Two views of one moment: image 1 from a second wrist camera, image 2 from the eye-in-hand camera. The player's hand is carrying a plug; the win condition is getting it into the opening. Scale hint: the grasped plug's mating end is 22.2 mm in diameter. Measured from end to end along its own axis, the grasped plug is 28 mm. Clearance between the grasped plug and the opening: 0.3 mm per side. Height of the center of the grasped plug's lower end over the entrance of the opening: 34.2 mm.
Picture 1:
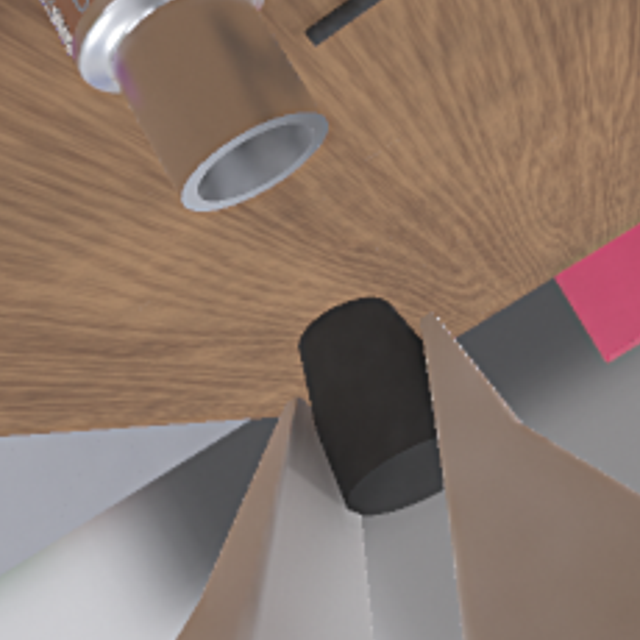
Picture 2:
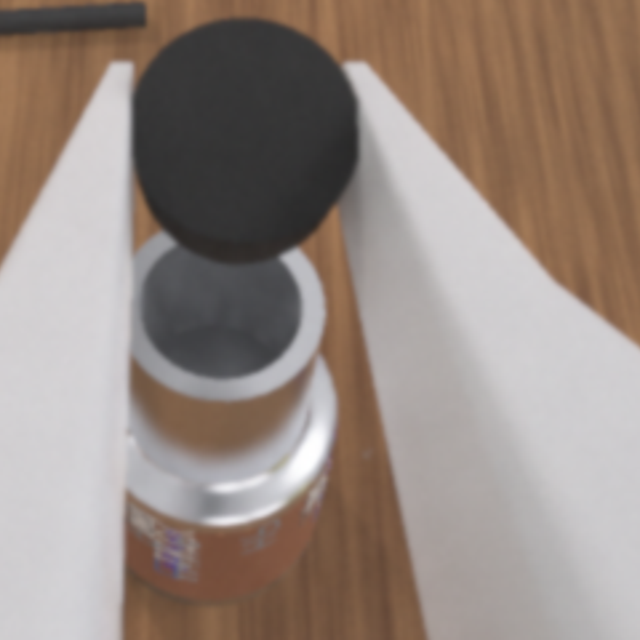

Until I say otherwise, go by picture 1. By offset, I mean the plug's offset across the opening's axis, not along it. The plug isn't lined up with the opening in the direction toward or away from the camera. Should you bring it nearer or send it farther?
Farther
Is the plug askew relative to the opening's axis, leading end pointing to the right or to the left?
Right
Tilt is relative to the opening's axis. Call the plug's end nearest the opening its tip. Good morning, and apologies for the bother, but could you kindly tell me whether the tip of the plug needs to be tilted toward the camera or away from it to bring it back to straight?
Toward
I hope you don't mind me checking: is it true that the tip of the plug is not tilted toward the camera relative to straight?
Yes
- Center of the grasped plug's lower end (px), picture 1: [346, 330]
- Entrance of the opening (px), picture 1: [255, 163]
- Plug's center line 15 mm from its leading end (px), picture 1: [384, 406]
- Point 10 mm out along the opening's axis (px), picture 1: [283, 210]
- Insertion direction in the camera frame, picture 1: [-0.49, -0.85, 0.16]
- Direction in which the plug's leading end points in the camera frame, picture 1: [-0.38, -0.80, 0.46]
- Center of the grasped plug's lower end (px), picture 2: [233, 195]
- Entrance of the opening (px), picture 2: [220, 304]
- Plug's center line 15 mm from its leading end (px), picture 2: [239, 161]
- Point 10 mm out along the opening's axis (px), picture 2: [223, 267]
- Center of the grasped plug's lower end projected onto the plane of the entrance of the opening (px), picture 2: [223, 331]
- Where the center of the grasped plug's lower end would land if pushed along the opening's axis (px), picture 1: [246, 159]
